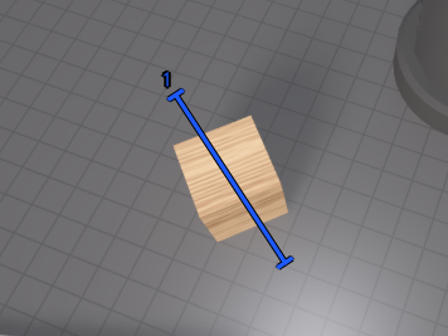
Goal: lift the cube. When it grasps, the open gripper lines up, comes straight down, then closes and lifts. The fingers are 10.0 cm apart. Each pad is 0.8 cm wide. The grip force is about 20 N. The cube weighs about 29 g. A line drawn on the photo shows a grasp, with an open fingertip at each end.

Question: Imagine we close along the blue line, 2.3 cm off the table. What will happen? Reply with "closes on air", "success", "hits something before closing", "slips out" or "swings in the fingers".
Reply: success
